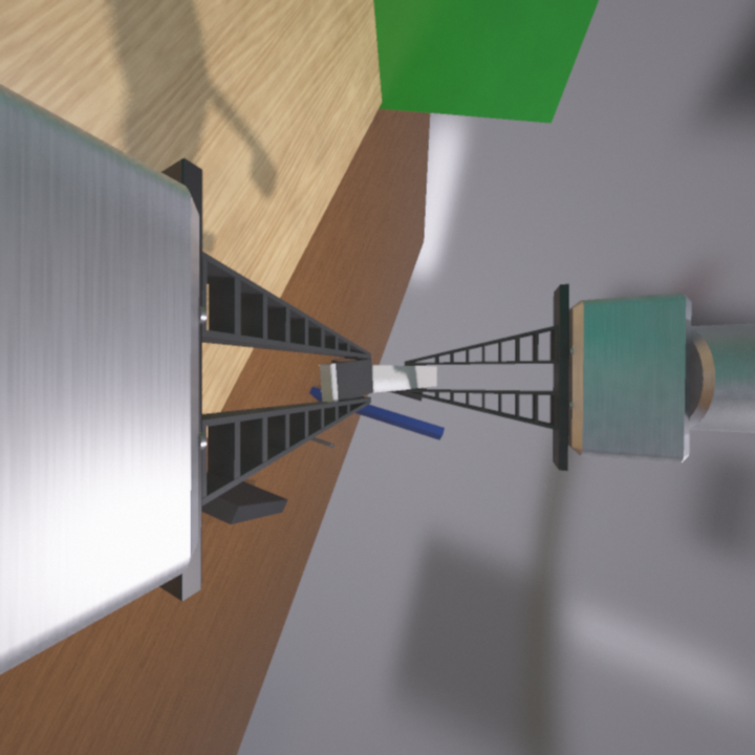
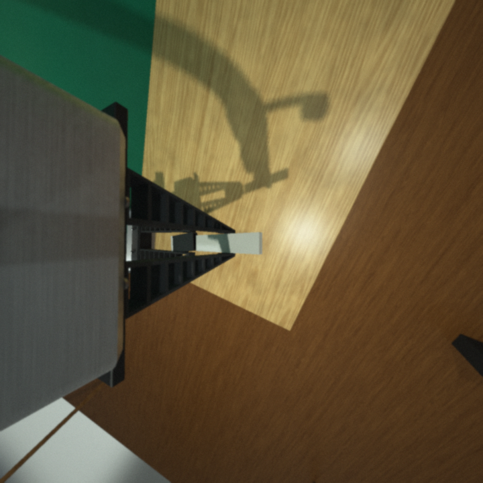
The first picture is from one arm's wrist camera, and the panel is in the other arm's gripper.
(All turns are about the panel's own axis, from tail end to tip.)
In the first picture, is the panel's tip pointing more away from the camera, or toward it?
Toward
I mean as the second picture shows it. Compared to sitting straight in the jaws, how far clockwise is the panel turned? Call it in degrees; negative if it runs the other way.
0.0
